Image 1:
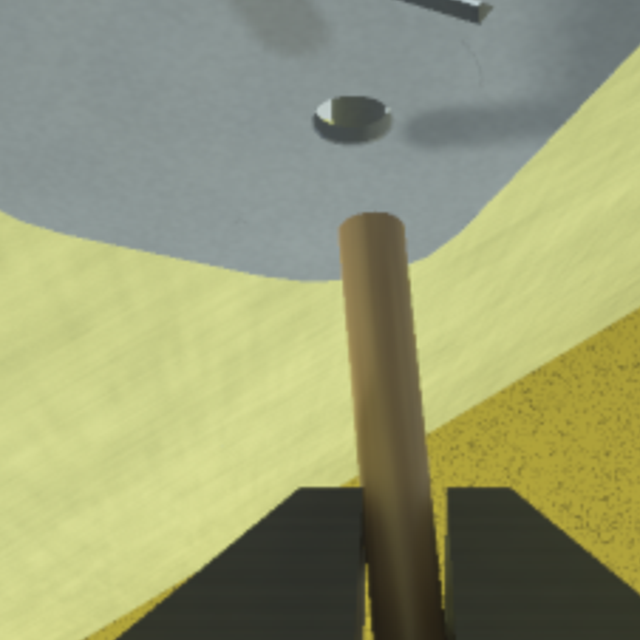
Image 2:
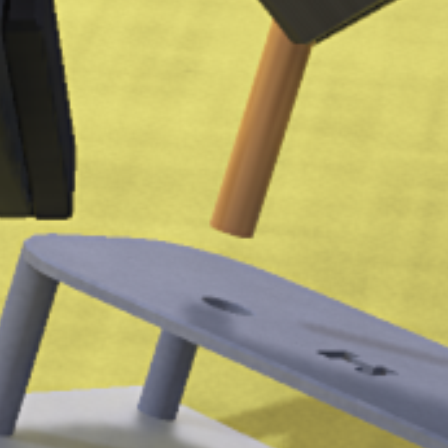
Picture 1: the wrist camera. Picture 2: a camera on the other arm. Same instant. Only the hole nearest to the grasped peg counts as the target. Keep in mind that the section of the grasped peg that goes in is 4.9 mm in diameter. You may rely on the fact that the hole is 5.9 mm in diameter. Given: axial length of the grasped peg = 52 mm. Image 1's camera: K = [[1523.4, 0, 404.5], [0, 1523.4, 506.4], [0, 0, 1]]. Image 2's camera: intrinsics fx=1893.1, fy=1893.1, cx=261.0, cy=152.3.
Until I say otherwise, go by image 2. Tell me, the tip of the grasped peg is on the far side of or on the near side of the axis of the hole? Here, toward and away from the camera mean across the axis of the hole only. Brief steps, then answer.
Image 2: tip at (231, 230), hole at (228, 306)
Image 1: tip at (371, 230), hole at (352, 121)
Let g be the gap along the axis, d the offset away from image 2's camera, and s the offset to the right in image 2
s ≈ -2.2 mm
In image 2 it looks 7.8 mm out along the axis: 0.98 g + 0.18 d = 7.8
In image 1 it looks 1.1 mm across the axis (right is positive): -1.0 d - 0.08 s = 1.1
Solving: g = 8.1 mm, d = -0.9 mm
Answer: Near side

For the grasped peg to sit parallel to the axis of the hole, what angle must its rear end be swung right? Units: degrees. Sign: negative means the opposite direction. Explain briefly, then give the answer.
Tip at (231, 230)
10 mm back along its center line: (258, 141)
If it were straight, that would be at (259, 141)
The difference has a component of 0.4 px left
At about 9.44 px/mm, that's 0.4 / 9.44 = 0.0 mm
Its rear end leans asin(0.0 / 10) = 0° that way
Answer: 0

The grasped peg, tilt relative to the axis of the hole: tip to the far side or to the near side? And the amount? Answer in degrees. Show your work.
If it were straight, the grasped peg would be seen about 82° from end-on
It's seen about 79° from end-on
Its rear end leans 82 - 79 = 3° to the near side, so its tip points to the far side
Answer: 3 degrees to the far side

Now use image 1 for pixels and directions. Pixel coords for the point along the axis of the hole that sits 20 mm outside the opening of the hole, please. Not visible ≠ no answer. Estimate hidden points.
(359, 362)

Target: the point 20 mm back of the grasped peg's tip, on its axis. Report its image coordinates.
(394, 480)

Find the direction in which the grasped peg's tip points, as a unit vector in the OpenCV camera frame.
[-0.09, -0.93, 0.37]

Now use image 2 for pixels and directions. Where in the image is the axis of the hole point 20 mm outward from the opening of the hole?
(284, 129)

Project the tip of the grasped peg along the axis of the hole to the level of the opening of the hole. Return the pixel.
(208, 301)

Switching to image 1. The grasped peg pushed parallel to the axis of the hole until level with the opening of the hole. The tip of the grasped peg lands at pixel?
(368, 137)

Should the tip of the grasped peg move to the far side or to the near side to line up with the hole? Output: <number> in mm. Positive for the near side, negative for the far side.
2.1

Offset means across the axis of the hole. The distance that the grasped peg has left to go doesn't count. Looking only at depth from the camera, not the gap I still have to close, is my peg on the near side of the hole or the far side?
It's on the far side.
